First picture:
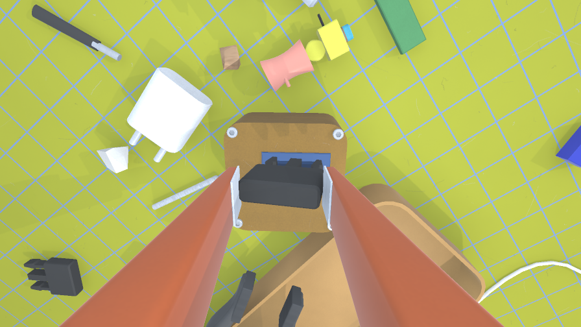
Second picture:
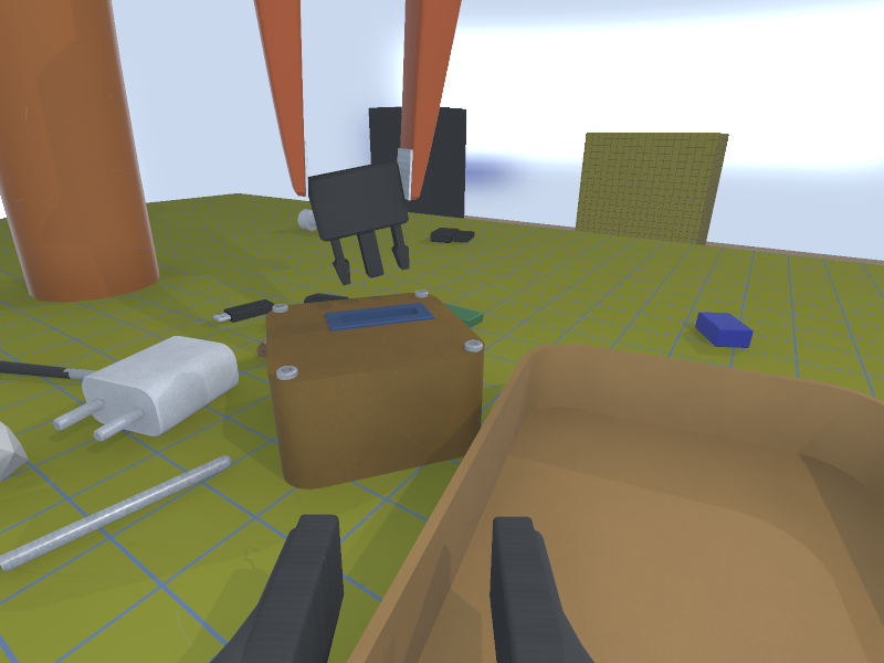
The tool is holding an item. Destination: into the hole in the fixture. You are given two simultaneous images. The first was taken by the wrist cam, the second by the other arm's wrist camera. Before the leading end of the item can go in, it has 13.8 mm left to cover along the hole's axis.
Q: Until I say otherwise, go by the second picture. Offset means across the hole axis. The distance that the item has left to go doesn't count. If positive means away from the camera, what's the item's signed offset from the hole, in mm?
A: +7 mm

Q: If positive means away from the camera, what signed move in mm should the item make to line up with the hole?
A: -7 mm

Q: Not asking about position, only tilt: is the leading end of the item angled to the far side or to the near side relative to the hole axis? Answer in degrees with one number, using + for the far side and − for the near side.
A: 1

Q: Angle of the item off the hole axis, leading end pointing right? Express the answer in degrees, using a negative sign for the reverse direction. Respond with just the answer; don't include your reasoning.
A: 10

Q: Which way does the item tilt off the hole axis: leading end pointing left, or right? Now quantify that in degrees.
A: right, 10°

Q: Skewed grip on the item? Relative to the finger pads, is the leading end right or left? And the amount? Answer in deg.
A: right, 14°
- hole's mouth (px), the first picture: (295, 167)
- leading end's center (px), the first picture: (296, 164)
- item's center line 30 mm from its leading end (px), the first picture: (282, 186)
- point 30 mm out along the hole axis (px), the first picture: (294, 189)
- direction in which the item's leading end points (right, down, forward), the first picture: [0.21, -0.30, 0.93]
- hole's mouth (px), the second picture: (379, 314)
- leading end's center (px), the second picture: (375, 274)
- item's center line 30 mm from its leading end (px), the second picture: (357, 195)
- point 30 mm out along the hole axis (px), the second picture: (375, 235)
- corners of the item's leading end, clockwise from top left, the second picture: (340, 281), (405, 264), (409, 268), (343, 285)
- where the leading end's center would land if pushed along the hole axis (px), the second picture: (376, 308)
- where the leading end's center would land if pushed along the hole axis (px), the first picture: (296, 156)
